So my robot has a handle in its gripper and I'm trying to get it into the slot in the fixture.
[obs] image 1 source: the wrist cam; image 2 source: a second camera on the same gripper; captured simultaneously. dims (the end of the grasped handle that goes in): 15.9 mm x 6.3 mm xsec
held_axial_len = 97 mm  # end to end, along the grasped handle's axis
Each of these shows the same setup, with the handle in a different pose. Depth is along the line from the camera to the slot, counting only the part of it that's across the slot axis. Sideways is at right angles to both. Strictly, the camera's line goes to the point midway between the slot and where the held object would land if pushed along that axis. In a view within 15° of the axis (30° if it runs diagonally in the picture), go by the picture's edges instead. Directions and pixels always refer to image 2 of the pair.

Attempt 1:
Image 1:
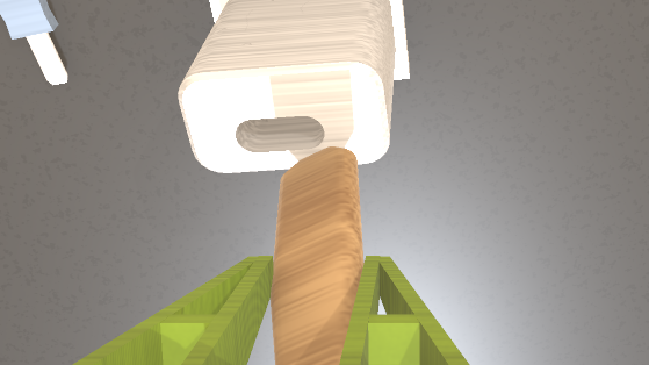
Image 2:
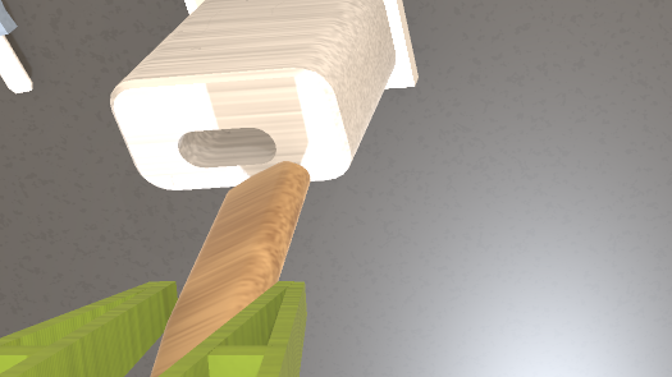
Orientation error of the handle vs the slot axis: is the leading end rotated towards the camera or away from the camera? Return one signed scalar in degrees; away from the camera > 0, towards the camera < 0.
4
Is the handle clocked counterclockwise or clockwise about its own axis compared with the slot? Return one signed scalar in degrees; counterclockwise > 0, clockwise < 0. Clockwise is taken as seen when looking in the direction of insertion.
21
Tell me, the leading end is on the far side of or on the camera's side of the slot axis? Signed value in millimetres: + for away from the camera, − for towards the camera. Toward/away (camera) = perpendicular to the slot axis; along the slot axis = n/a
0.2
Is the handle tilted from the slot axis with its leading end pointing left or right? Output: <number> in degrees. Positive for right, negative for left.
-5
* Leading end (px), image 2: [273, 176]
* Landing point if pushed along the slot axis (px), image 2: [274, 174]

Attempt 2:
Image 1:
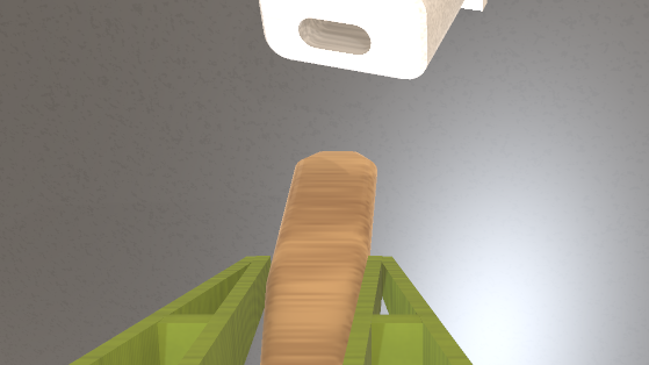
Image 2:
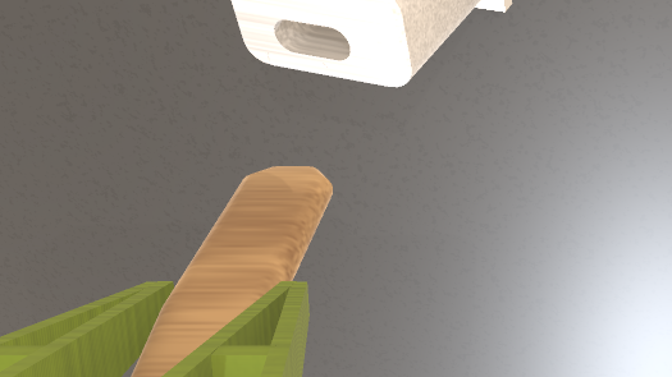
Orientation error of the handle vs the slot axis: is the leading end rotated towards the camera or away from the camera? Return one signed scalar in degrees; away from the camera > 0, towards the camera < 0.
17
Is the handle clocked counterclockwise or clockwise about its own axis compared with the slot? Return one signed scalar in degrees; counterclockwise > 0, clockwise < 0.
0
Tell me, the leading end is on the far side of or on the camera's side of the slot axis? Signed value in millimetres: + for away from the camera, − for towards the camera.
-0.6
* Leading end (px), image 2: [294, 175]
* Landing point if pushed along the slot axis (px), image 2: [371, 93]

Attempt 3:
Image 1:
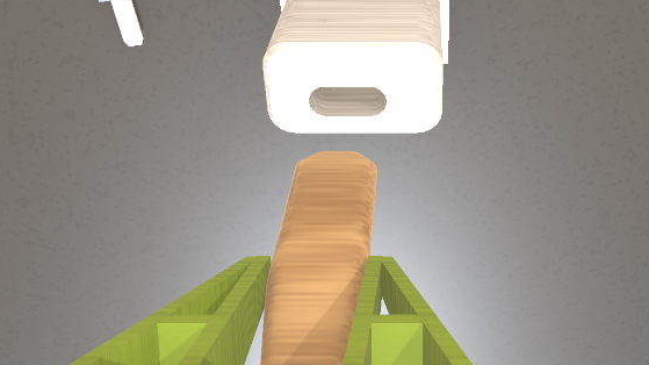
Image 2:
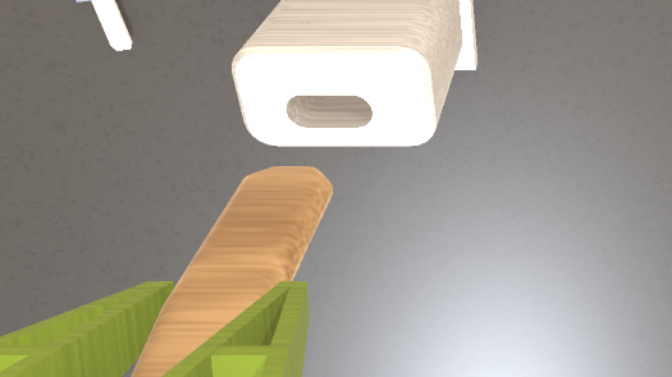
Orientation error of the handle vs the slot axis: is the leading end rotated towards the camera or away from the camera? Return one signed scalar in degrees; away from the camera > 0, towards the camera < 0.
0
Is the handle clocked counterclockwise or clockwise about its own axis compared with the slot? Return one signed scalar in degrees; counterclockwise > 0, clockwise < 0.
0
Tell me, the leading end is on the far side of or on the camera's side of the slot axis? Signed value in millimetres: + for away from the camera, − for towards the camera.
0.0
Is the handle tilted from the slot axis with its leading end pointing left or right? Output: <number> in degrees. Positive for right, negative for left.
0
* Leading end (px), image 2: [294, 175]
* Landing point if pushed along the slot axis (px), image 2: [329, 111]

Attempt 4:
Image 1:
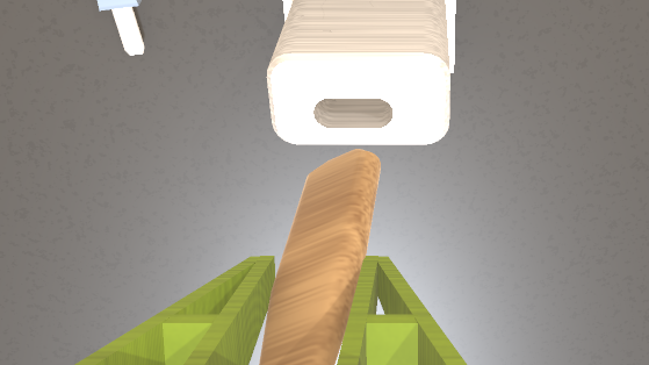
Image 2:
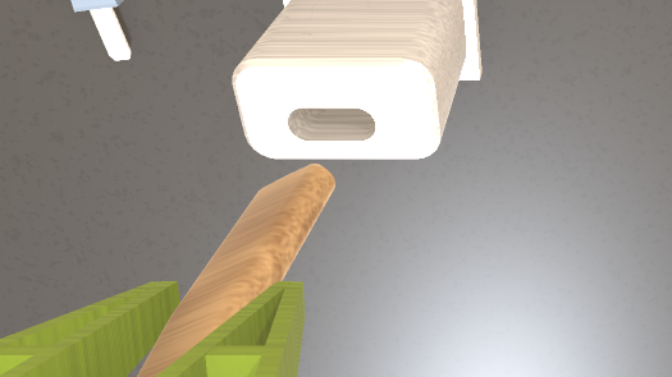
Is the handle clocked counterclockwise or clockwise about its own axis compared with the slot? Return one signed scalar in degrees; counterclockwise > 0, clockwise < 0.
28
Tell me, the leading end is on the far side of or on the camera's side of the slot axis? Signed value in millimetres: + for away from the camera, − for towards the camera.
0.1
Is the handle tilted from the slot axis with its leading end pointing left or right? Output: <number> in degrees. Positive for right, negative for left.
3
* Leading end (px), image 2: [303, 178]
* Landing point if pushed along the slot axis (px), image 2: [331, 125]
